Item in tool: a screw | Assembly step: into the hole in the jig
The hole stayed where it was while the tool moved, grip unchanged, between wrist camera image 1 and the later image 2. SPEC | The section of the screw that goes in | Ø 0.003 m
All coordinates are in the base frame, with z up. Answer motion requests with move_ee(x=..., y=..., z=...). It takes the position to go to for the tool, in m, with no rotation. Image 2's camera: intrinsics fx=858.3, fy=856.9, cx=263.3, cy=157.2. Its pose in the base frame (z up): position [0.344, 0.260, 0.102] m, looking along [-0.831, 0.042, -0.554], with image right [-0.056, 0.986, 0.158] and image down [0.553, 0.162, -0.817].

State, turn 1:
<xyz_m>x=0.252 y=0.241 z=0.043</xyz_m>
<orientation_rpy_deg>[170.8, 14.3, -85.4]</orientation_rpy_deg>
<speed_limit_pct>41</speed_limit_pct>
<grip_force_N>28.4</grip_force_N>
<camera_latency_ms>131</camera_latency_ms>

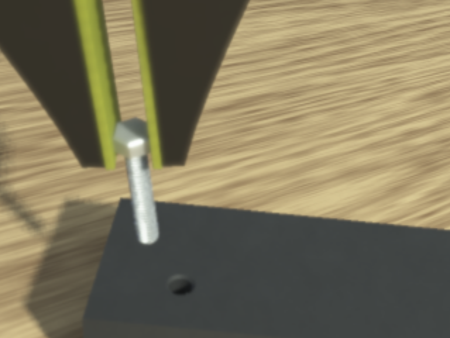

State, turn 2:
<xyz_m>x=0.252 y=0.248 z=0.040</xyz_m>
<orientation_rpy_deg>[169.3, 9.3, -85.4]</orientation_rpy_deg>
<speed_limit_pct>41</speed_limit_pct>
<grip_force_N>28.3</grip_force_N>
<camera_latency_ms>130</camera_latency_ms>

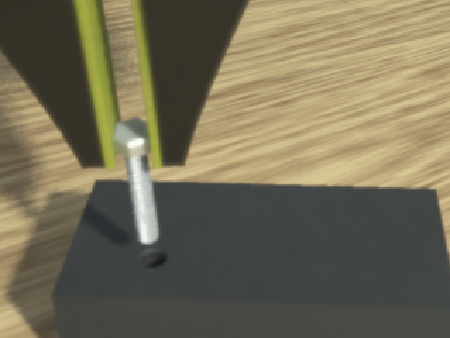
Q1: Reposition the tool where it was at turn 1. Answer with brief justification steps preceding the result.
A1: Now at x=0.252 y=0.248 z=0.040
Move by x=0.000 y=-0.007 z=0.003
x: 0.252 + 0.000 = 0.252
y: 0.248 - 0.007 = 0.241
z: 0.040 + 0.003 = 0.043
Answer: move_ee(x=0.252, y=0.241, z=0.043)

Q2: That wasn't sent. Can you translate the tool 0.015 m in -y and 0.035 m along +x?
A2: move_ee(x=0.287, y=0.233, z=0.040)
